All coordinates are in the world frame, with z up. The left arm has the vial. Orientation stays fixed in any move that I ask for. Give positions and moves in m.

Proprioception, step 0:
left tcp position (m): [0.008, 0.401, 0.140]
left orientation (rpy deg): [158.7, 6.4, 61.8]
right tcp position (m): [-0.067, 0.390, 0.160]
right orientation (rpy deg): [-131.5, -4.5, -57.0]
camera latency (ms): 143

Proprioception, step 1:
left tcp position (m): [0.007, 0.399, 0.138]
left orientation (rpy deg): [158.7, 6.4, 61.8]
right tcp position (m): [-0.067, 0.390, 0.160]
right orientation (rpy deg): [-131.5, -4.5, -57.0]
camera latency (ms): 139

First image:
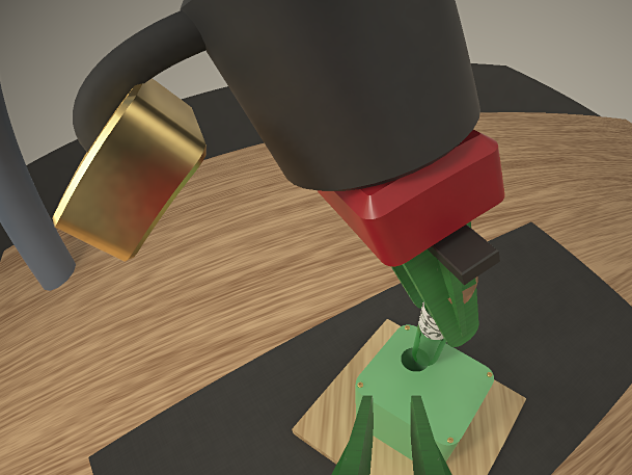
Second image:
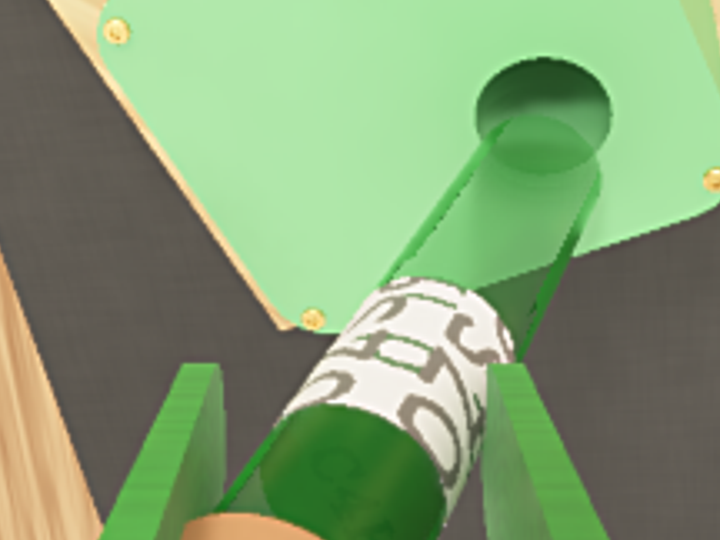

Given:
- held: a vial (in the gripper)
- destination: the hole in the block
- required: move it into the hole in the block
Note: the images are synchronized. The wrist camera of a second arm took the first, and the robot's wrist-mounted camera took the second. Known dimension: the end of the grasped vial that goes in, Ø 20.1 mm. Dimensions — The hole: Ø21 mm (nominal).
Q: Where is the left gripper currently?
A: [0.007, 0.399, 0.138]
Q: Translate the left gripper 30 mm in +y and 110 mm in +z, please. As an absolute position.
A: [0.007, 0.429, 0.248]
